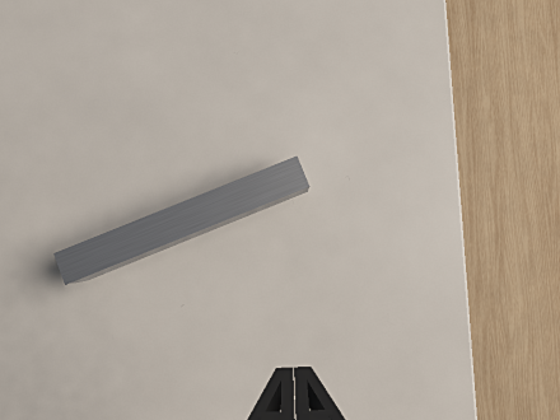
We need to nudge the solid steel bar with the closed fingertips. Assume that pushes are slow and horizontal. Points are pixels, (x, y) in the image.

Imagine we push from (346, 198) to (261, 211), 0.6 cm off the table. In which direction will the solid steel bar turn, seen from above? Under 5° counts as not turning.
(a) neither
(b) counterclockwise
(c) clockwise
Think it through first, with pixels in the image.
In the image, it goes mostly left.
The center of mass is at (187, 220). Projected to the push's height, it's at (191, 221).
The push's line passes through the center of mass.
Pushing left, through the center of mass, slides it with almost no turn.
Answer: a
